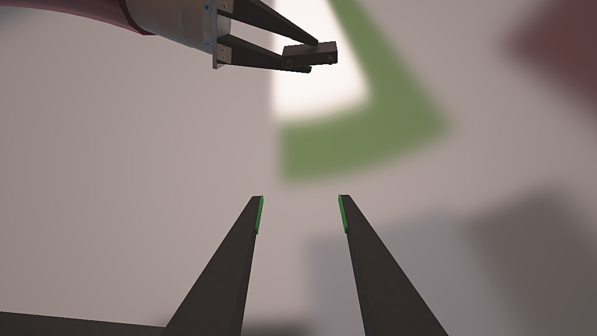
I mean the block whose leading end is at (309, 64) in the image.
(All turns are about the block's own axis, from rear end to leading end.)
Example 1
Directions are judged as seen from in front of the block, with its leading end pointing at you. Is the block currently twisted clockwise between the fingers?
No
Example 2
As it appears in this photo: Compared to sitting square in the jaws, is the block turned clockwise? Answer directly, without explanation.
No
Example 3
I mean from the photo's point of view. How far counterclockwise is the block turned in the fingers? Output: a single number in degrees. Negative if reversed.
19
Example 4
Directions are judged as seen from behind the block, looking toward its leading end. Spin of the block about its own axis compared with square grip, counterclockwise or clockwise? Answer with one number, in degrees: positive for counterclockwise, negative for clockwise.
-19
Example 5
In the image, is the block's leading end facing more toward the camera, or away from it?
Toward
